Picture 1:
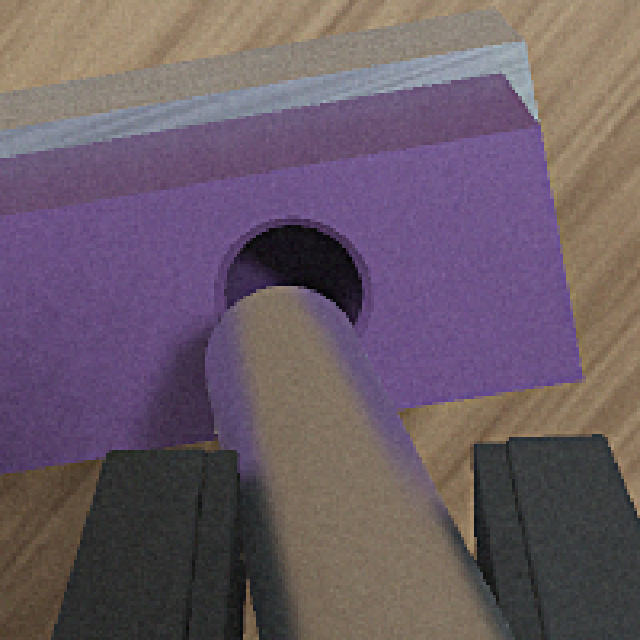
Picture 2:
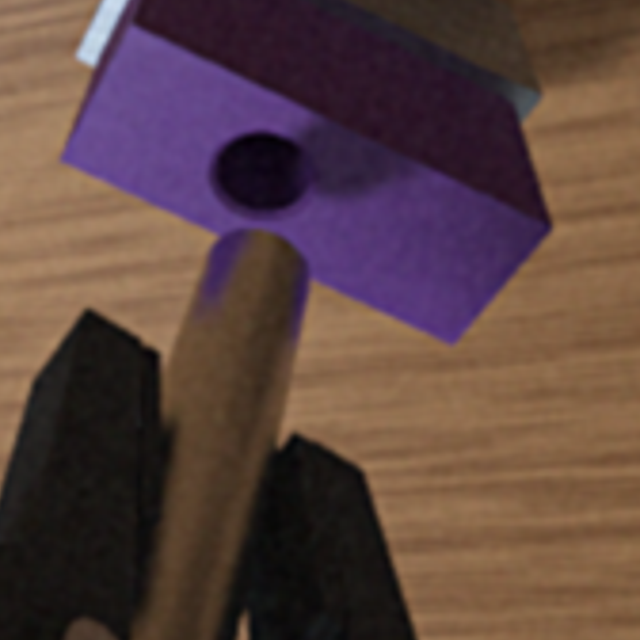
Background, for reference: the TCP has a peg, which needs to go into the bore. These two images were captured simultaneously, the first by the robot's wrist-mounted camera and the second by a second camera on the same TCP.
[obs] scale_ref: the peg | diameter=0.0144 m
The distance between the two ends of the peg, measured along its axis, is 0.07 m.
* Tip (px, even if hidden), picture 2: [259, 266]
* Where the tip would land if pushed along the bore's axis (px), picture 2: [265, 180]
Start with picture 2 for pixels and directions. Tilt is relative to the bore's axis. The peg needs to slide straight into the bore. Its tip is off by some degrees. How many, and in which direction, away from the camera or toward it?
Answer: 5 degrees, away from the camera.
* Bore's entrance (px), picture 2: [263, 176]
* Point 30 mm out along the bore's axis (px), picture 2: [252, 312]
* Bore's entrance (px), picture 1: [293, 296]
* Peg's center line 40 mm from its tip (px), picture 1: [350, 551]
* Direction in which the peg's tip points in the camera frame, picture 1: [-0.10, -0.05, 0.99]
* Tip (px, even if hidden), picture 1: [280, 356]
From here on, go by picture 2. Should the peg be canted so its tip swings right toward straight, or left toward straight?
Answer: Left
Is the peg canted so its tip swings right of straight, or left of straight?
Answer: Right
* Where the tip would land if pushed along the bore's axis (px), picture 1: [286, 293]
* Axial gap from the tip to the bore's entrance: 20.0 mm
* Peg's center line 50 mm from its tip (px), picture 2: [172, 567]
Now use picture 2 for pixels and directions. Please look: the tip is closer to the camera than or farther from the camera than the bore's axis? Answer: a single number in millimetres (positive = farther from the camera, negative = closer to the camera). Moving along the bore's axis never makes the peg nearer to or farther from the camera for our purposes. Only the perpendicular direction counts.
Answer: 0.7
